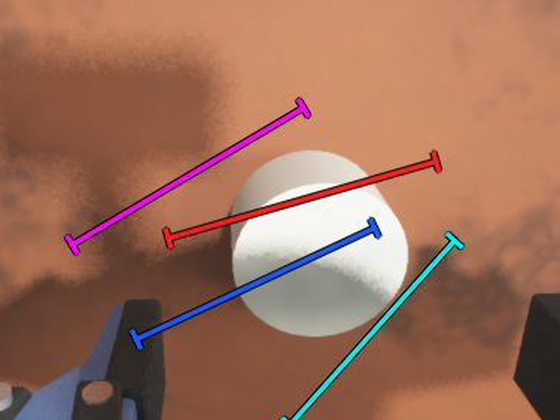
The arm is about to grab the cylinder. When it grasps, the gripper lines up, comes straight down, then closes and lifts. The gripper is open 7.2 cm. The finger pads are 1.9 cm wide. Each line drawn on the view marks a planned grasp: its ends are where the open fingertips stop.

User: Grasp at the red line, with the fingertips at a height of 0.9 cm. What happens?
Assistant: It's held firmly, and lifts cleanly.
